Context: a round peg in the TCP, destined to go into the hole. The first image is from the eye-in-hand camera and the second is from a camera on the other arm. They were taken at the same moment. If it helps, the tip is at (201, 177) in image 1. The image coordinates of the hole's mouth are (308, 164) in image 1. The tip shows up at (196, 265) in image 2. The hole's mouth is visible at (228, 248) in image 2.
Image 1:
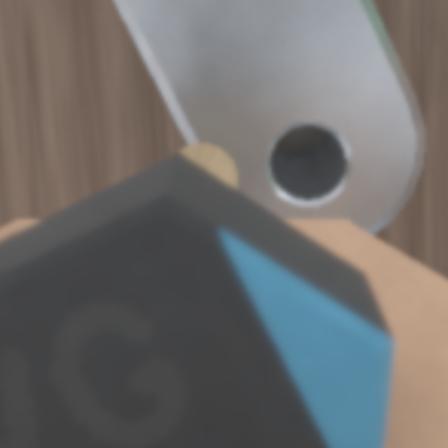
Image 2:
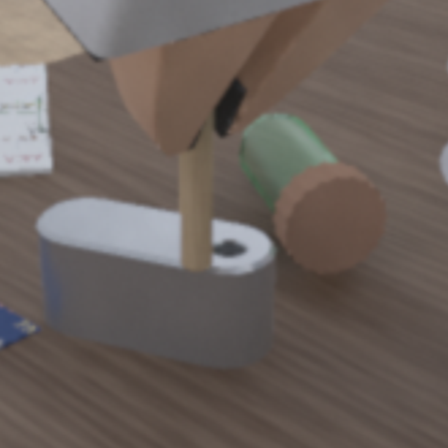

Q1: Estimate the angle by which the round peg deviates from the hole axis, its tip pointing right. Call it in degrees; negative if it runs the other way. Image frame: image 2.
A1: 0

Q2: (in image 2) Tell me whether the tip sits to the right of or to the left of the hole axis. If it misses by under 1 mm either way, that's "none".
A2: Left

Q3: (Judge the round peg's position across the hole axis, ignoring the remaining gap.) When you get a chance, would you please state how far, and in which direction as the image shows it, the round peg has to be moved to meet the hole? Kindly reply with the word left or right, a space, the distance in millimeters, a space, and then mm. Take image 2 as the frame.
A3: right 6.9 mm

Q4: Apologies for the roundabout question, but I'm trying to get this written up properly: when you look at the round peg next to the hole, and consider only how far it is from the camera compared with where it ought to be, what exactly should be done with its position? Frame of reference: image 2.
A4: Move it farther from the camera
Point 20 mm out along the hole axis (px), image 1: (327, 212)
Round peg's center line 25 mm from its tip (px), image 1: (189, 246)
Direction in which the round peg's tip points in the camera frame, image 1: [-0.02, -0.20, 0.98]
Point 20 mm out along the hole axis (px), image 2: (229, 165)
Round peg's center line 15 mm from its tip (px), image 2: (196, 203)
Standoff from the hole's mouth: 0.1 mm
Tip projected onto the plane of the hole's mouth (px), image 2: (196, 266)
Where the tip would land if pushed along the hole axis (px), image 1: (201, 177)
